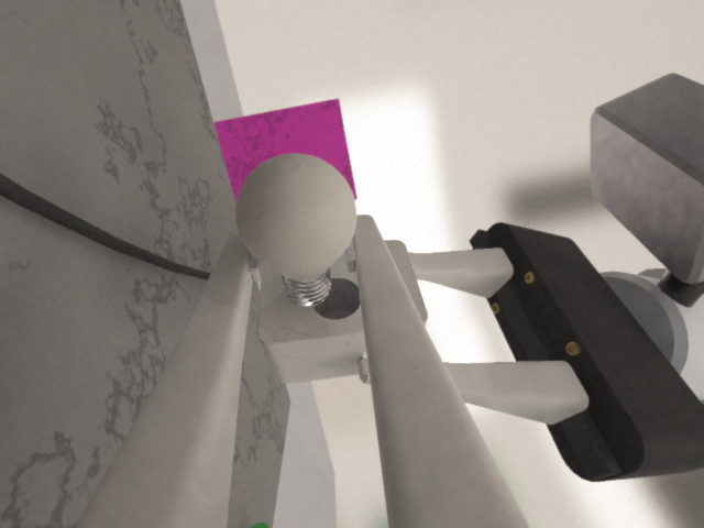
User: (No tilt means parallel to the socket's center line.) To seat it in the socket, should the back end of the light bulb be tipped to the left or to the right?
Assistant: left

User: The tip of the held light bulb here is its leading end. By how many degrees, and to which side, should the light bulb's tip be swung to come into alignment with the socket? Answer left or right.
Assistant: 2 degrees, right

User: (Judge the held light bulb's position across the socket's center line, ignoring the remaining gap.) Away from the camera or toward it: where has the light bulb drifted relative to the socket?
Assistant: Away from it

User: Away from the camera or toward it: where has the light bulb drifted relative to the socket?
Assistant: Away from it

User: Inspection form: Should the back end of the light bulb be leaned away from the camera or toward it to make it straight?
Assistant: The back end should be leaned 4° away from the camera.

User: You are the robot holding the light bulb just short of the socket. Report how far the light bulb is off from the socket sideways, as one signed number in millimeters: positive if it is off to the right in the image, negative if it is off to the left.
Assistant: -8 mm

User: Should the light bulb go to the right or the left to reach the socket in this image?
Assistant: The right
